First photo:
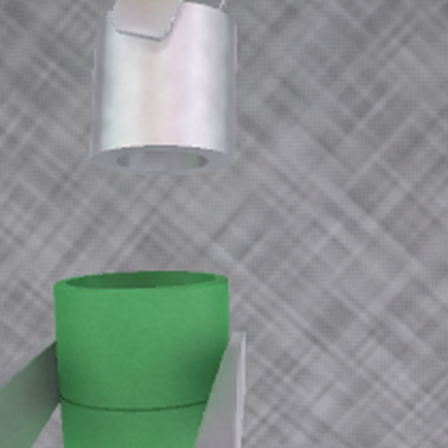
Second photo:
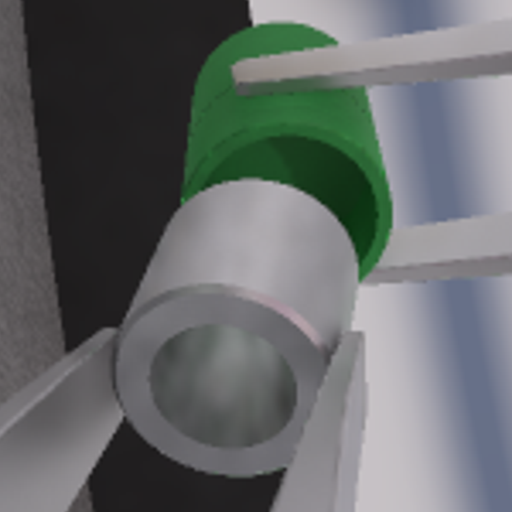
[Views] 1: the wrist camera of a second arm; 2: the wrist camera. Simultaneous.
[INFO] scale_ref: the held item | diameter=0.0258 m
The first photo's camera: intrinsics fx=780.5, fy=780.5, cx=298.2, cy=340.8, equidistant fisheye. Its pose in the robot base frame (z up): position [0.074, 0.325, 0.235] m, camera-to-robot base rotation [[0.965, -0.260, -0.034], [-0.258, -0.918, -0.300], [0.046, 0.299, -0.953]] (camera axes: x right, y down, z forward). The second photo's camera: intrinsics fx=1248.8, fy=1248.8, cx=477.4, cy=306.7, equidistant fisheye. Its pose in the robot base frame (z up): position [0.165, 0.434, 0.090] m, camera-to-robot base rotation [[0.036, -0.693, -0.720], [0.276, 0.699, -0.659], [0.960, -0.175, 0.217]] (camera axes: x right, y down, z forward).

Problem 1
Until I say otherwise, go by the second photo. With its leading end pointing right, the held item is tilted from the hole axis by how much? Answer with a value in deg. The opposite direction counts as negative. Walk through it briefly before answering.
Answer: Leading end at [257, 271]
20 mm back along its center line: [231, 358]
If it were straight, that would be at [260, 356]
The difference has a component of 28.6 px left
At about 8.78 px/mm, that's 28.6 / 8.78 = 3.3 mm
Its tail end leans asin(3.3 / 20) = 9° that way, so its leading end points right
Answer: 9

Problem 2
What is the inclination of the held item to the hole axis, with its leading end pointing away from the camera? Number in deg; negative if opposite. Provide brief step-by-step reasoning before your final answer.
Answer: Leading end at [257, 271]
20 mm back along its center line: [231, 358]
If it were straight, that would be at [260, 356]
The difference has a component of 1.4 px away from the camera
At about 7.42 px/mm, that's 1.4 / 7.42 = 0.2 mm
Its tail end leans asin(0.2 / 20) = 1° that way, so its leading end points toward the camera
Answer: -1

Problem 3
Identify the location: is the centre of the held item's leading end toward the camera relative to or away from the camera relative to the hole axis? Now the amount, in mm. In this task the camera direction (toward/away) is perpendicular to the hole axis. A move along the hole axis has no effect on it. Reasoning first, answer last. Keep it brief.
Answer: The second photo: leading end at [257, 271], hole at [286, 220]
The first photo: leading end at [162, 161], hole at [141, 279]
Let g be the gap along the axis, d the offset away from the second photo's camera, and s the offset to the right in the second photo
s ≈ -4.2 mm
In the second photo it looks 6.2 mm out along the axis: 0.45 g + 0.89 d + 0.02 s = 6.2
In the first photo it looks 20.7 mm out along the axis: 0.99 g + 0.02 d - 0.1 s = 20.7
Solving: g = 20.6 mm, d = -3.3 mm
Answer: Toward, 3.3 mm

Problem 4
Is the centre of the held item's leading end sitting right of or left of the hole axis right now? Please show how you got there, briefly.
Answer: Leading end at [257, 271], hole at [286, 220]
Gap along the axis ≈ 20.4 mm
Pushed straight in, it lands at [256, 201]
Its miss has a component of 29.5 px left
Scale that way ≈ 7.02 px/mm
Offset = 29.5 / 7.02 = 4.2 mm
Answer: Left

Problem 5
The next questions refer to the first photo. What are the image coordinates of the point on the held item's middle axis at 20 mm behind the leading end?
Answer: [165, 54]

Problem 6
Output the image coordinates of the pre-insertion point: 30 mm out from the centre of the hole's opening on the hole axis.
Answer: [138, 106]

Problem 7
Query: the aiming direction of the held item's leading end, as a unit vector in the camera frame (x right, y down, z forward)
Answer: [0.00, 1.00, 0.02]

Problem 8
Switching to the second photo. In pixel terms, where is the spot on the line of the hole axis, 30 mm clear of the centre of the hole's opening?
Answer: [294, 330]

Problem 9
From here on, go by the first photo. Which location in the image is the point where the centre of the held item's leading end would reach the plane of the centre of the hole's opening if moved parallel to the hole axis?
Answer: [164, 276]
